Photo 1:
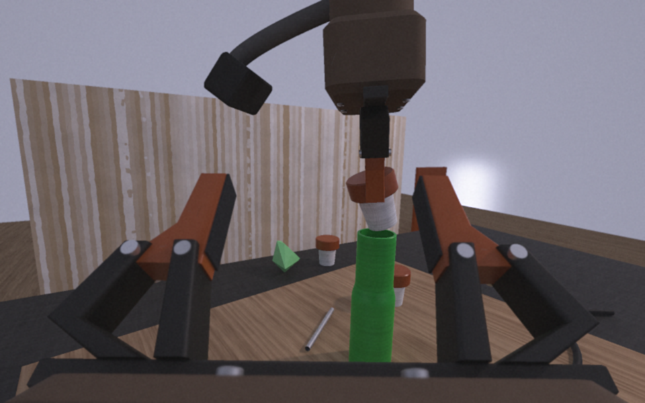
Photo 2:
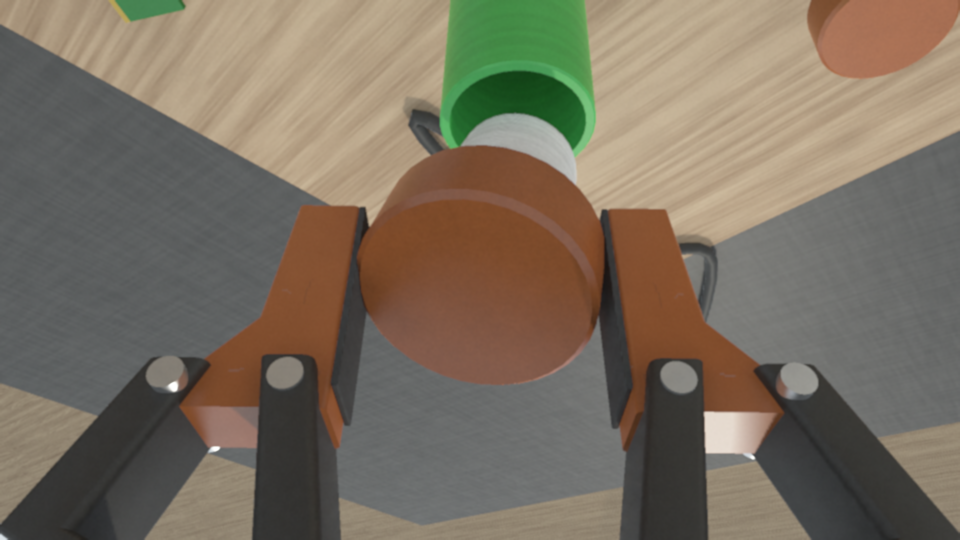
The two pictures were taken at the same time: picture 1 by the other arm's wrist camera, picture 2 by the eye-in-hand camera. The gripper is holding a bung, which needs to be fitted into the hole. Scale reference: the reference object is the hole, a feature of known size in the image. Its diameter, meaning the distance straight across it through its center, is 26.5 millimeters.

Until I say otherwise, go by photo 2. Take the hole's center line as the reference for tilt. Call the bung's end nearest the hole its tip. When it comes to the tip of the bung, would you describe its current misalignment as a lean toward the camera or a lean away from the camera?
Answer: Away
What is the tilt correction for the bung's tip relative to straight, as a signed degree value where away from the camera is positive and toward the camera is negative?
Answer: -18°
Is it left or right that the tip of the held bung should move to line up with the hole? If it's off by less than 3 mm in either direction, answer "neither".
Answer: neither
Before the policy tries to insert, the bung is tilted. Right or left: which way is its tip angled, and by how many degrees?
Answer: Right, 9 degrees
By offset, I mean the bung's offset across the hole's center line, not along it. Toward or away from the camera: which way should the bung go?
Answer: Toward the camera
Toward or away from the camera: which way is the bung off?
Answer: Away from the camera
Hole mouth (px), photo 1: [376, 232]
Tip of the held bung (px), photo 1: [382, 223]
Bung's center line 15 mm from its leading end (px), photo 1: [377, 206]
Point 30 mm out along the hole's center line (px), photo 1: [378, 195]
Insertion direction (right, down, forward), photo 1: [-0.02, 0.98, 0.17]
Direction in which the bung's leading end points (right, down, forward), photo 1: [0.30, 0.91, 0.30]
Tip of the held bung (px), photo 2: [517, 168]
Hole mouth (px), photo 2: [517, 125]
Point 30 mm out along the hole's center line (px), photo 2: [517, 249]
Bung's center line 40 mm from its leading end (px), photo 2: [473, 298]
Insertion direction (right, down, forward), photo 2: [0.03, -0.82, 0.58]
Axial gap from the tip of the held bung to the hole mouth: 7.6 mm
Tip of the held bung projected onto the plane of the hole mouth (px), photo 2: [517, 140]
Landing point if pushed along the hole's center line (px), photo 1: [382, 233]
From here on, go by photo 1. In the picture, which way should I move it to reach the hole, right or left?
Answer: left
